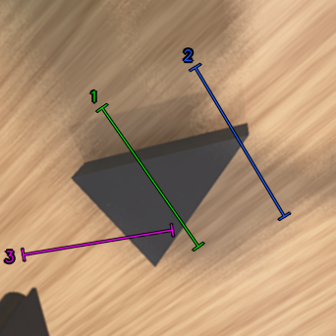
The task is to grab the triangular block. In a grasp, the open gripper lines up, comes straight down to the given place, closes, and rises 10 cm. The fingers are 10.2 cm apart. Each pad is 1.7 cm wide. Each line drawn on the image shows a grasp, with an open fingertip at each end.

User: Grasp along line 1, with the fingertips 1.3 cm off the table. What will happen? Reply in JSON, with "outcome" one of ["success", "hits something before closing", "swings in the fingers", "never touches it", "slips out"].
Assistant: {"outcome": "success"}
